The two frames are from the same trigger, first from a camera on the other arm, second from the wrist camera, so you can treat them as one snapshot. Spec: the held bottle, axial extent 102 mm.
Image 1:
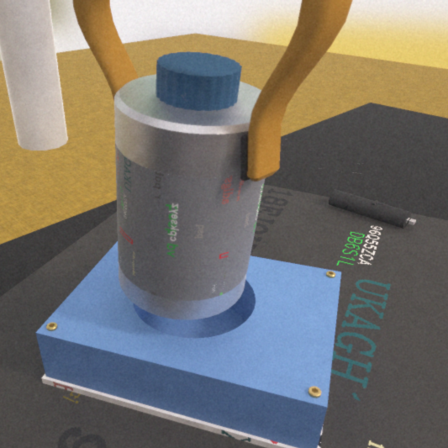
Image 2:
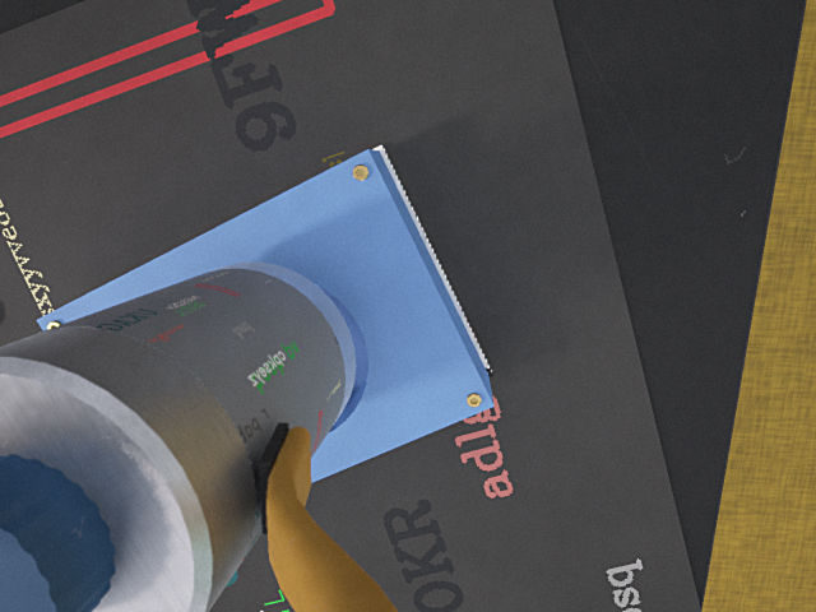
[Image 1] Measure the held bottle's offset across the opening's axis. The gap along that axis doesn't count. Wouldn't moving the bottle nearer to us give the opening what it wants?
No
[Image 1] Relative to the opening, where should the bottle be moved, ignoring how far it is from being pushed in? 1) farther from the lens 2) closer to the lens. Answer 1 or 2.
1
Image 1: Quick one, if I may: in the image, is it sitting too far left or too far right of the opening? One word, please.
left
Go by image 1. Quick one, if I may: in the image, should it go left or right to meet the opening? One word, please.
right
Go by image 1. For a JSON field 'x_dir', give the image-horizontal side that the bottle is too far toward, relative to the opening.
left
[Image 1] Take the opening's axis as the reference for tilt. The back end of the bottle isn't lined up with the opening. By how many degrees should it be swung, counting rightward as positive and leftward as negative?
-4°
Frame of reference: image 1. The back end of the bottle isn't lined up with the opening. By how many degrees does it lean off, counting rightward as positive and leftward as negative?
+4°
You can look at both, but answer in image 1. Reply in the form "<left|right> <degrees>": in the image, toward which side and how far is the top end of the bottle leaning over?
right 4
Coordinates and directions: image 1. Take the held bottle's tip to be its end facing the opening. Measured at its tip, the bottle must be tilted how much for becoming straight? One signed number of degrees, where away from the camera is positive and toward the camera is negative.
-4°
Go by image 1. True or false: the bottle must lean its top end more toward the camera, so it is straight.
False
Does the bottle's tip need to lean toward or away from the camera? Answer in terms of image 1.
It needs to lean toward the camera.
